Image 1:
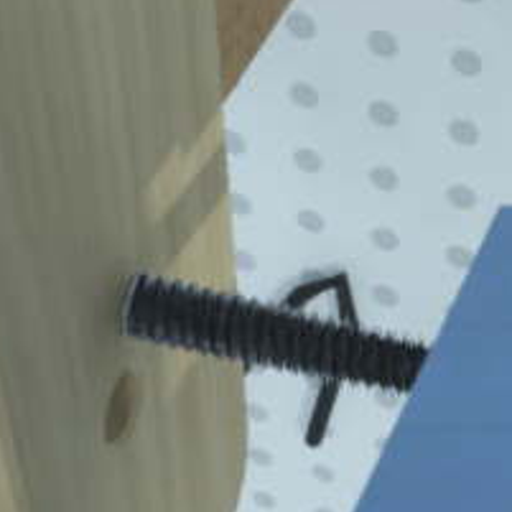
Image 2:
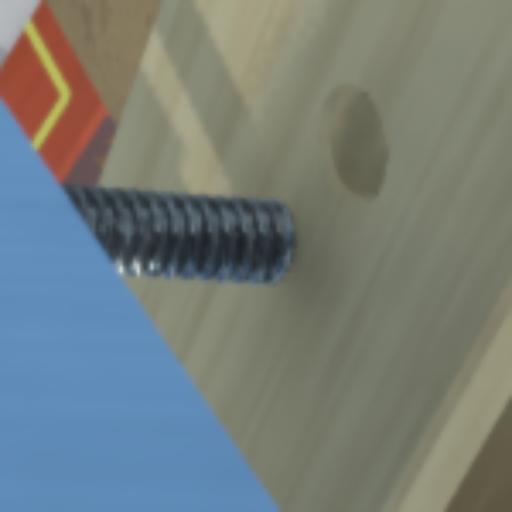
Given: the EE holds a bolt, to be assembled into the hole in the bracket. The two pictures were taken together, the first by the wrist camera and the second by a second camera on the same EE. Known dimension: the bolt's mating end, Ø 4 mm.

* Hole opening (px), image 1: (124, 407)
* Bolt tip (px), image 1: (128, 303)
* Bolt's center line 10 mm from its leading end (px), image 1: (308, 344)
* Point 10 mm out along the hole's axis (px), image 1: (289, 452)
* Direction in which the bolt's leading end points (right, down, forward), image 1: [-0.97, -0.22, -0.05]
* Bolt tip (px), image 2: (276, 242)
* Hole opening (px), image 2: (351, 145)
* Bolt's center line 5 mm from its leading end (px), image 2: (174, 235)
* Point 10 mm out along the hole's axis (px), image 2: (138, 170)
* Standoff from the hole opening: 0.0 cm
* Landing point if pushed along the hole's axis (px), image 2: (285, 241)
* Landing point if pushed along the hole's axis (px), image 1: (120, 301)
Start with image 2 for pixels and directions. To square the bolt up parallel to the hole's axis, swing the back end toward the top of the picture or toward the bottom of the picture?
Down
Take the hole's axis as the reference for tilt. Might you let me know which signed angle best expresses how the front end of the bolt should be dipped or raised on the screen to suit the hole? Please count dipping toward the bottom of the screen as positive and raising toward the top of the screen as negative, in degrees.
-10°
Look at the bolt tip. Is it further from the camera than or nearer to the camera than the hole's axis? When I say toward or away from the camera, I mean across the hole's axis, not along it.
Further
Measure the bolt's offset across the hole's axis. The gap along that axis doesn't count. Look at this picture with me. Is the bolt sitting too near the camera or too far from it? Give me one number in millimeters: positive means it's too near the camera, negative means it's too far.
-6 mm
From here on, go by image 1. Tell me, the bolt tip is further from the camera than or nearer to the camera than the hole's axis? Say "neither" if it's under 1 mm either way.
Nearer
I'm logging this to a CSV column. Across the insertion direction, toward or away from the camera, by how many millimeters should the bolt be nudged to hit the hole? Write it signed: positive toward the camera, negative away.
-5
